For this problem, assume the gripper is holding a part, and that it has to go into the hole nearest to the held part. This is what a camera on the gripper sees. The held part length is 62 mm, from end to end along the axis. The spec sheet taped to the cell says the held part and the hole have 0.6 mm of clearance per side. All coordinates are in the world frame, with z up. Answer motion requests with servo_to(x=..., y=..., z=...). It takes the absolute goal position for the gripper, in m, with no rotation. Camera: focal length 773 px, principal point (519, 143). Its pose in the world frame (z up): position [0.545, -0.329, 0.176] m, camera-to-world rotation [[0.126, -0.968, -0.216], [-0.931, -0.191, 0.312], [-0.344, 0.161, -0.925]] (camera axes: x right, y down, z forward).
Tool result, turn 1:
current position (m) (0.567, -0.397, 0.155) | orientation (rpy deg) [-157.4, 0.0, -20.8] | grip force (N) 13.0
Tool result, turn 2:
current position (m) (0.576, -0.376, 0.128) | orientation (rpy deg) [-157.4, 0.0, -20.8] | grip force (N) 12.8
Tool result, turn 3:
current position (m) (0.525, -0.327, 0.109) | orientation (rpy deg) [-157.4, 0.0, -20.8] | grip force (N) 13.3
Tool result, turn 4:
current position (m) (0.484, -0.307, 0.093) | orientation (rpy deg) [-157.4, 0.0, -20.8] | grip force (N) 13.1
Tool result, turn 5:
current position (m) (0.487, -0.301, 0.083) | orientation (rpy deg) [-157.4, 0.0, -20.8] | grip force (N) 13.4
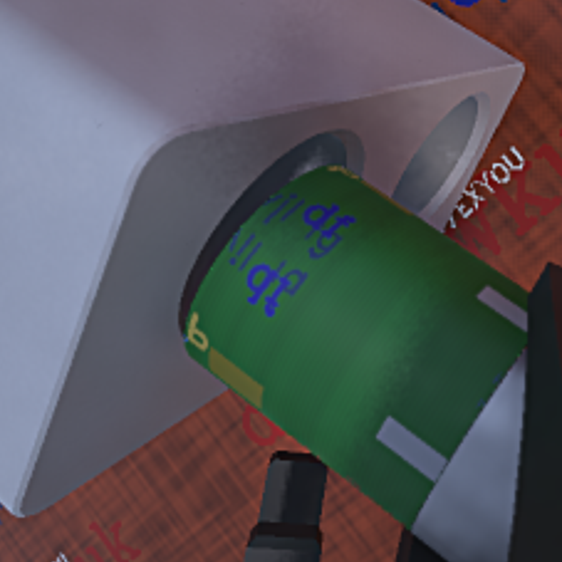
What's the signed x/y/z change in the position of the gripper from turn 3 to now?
(-0.038, 0.026, -0.026)
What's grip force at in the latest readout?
13.4 N
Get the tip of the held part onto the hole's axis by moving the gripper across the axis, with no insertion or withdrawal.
servo_to(x=0.487, y=-0.301, z=0.077)
